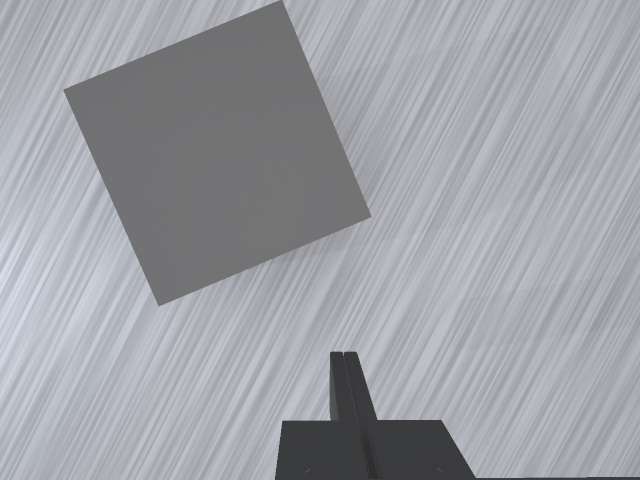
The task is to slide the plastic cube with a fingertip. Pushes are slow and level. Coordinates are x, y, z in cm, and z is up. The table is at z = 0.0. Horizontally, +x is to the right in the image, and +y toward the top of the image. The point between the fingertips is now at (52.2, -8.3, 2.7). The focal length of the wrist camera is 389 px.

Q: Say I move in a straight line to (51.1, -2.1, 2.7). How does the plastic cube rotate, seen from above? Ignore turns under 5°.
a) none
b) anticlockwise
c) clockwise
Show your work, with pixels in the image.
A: The push goes from (342, 379) to (304, 168).
In the image, it goes mostly up.
The center of mass is at (240, 171).
The push's line passes right of the center of mass.
Pushing up, right of the center of mass, turns it counterclockwise.
Answer: b
